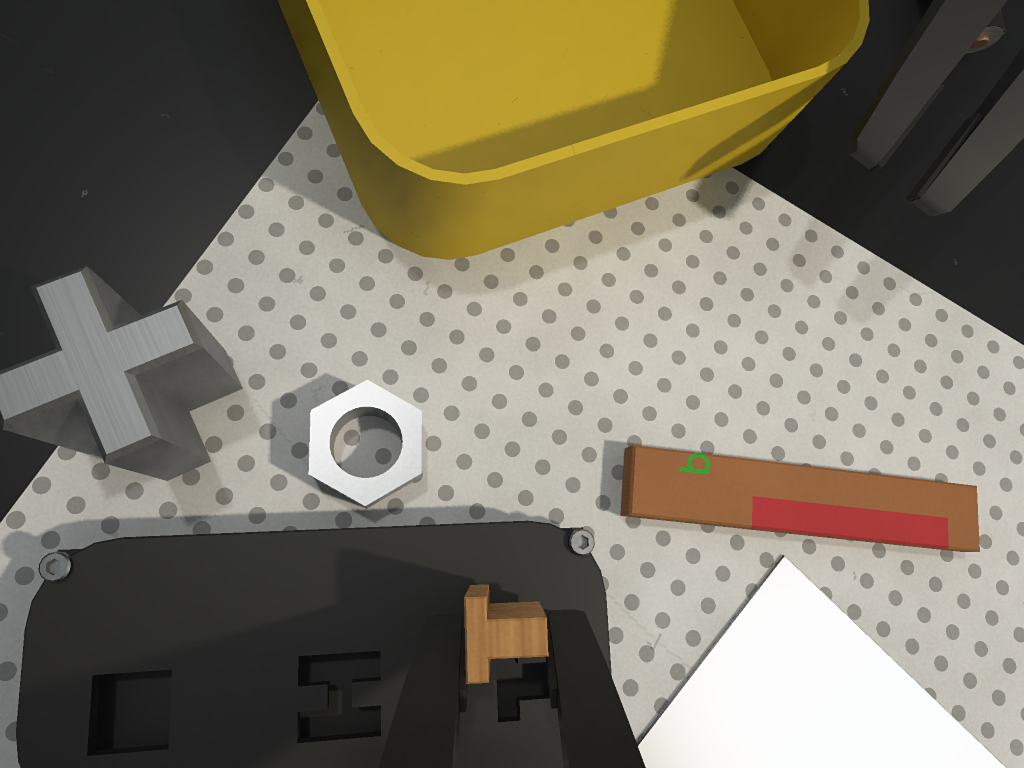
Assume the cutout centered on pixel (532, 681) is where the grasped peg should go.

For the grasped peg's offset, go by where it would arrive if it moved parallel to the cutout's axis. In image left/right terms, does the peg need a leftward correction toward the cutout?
No

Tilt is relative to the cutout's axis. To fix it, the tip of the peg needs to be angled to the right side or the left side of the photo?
It needs to be angled to the left side.

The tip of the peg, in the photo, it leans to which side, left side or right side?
right

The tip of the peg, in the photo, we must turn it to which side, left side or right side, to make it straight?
left

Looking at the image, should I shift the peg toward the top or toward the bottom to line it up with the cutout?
Shift it toward the bottom of the image.

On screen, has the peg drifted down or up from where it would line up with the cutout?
Up
